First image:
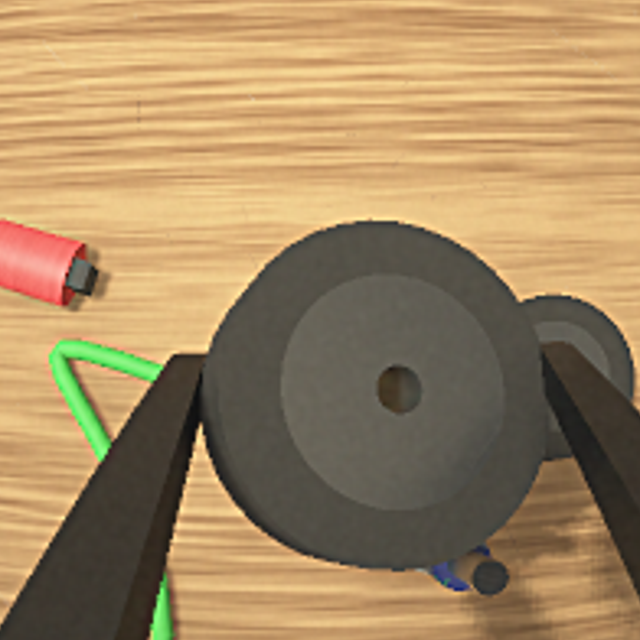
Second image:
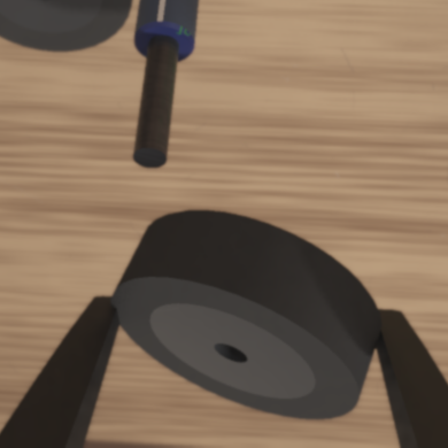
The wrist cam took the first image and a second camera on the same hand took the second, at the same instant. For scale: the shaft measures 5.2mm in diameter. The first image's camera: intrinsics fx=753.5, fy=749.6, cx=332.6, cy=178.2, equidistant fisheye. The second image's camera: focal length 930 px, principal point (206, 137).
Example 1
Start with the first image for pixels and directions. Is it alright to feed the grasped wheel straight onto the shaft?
No. Swing the grasped wheel's back end 18.7° left and 2.0° toward the bottom of the picture, pivoting on its leading end. Shift the grasped wheel 18.1 mm right and 24.6 mm toward the bottom of the picture. Then push it straight on.
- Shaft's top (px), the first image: (490, 577)
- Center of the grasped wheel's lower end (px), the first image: (359, 405)
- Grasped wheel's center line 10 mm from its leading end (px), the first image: (389, 393)
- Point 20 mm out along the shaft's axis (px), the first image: (526, 597)
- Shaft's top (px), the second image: (149, 158)
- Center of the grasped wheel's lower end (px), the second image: (259, 284)
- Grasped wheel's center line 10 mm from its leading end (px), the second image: (237, 336)
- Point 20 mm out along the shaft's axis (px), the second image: (135, 275)
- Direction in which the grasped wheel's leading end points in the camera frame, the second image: [0.38, -0.75, 0.54]
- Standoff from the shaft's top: 6.7 mm
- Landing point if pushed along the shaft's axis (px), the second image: (260, 249)
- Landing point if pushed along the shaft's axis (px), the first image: (357, 410)

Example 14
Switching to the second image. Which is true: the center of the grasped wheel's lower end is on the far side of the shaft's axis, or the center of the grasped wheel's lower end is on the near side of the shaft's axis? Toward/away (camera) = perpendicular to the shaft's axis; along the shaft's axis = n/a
Far side

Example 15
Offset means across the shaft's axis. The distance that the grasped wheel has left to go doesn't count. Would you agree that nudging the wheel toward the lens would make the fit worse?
No
